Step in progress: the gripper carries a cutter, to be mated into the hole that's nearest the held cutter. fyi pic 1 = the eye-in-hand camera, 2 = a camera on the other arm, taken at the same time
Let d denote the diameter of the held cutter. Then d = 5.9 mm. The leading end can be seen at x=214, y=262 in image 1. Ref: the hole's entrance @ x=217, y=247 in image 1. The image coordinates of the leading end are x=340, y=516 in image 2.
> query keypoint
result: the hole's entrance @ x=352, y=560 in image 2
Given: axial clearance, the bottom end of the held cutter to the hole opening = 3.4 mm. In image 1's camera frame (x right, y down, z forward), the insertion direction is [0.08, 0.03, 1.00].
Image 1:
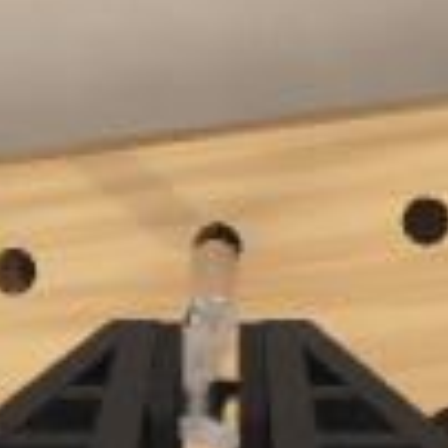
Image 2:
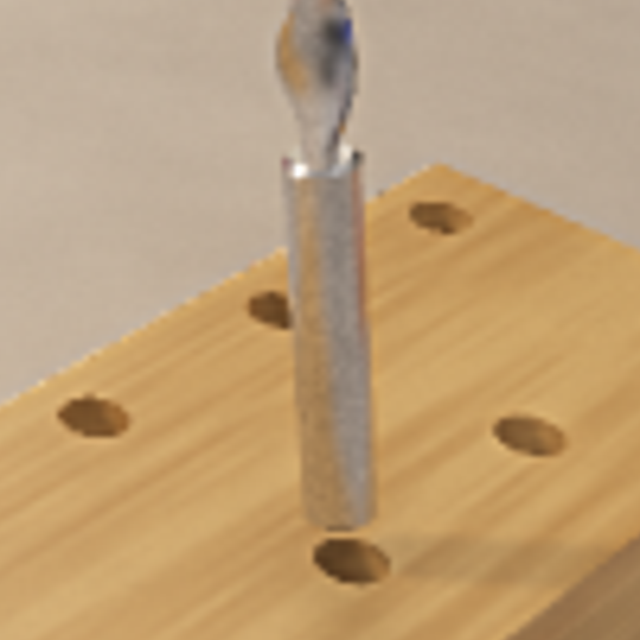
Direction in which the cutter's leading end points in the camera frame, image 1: [-0.03, -0.15, 0.99]
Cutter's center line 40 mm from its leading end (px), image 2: x=315, y=60
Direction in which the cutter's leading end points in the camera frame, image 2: [0.14, 0.87, 0.47]
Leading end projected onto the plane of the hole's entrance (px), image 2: x=334, y=549
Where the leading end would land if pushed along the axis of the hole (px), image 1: x=218, y=261

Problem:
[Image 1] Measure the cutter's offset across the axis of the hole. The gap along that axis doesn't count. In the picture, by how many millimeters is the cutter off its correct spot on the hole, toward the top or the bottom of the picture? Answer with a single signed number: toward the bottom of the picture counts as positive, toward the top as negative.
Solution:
+1.9 mm

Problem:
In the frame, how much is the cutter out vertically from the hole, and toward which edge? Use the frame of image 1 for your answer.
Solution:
1.9 mm, toward the bottom edge

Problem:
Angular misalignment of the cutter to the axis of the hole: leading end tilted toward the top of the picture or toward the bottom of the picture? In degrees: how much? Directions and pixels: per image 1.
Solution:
Up, 10.1°

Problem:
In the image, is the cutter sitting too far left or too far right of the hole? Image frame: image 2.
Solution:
Left

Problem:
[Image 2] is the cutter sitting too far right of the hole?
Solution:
no

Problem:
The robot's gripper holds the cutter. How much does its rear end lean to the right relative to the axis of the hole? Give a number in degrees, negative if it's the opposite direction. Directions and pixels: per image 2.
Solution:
-11.8
